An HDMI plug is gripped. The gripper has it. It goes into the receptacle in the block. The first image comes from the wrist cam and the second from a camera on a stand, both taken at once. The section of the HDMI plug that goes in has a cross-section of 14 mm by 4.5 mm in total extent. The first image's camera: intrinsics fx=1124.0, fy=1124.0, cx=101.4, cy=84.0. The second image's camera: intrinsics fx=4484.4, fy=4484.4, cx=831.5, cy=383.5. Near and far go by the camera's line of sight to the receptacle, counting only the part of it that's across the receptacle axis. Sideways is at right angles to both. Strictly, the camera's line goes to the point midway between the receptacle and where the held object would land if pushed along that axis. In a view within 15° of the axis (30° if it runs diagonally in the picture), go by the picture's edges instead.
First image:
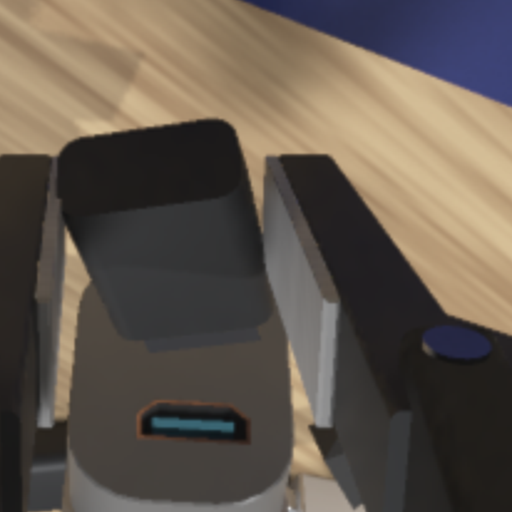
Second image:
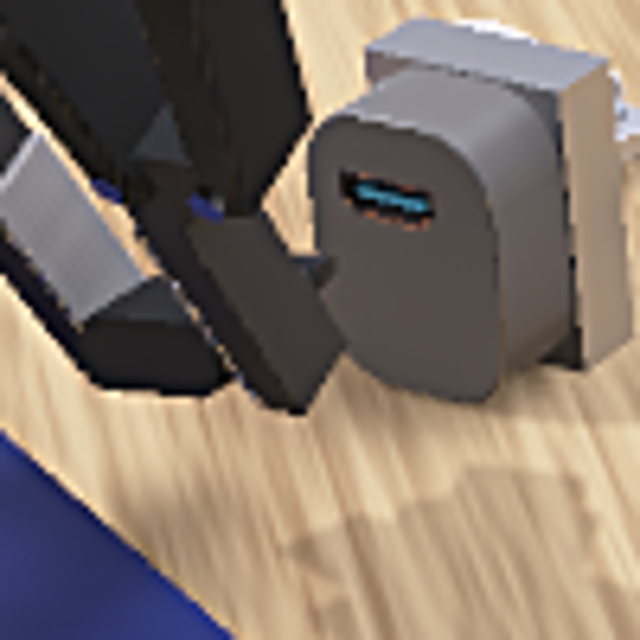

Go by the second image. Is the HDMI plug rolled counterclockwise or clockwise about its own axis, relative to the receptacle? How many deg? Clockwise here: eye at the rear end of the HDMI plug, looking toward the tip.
4° counterclockwise

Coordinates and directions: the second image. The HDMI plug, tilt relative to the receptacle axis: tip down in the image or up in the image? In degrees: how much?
1° down

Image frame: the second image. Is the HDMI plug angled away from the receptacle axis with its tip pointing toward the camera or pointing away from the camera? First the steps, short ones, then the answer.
Tip at x=288, y=267
30 mm back along its center line: x=178, y=337
If it were straight, that would be at x=139, y=367
The difference has a component of 42.0 px toward the camera
At about 5.21 px/mm, that's 42.0 / 5.21 = 8.1 mm
Its rear end leans asin(8.1 / 30) = 16° that way, so its tip points away from the camera
Answer: Away
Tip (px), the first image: x=203, y=331
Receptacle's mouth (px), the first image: x=193, y=421
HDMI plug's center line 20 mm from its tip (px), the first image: x=176, y=253
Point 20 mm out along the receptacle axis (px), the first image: x=202, y=336
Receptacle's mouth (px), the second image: x=386, y=201
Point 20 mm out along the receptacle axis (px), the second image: x=293, y=263
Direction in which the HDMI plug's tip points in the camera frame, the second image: [0.35, -0.31, 0.88]
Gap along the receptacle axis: 21.1 mm
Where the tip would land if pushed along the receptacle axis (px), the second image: x=386, y=201
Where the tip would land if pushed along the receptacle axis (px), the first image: x=194, y=420

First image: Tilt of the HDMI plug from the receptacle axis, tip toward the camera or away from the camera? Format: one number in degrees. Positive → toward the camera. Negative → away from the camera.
-11

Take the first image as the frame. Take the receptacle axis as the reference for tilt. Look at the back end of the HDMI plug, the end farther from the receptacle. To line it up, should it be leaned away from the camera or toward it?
Away
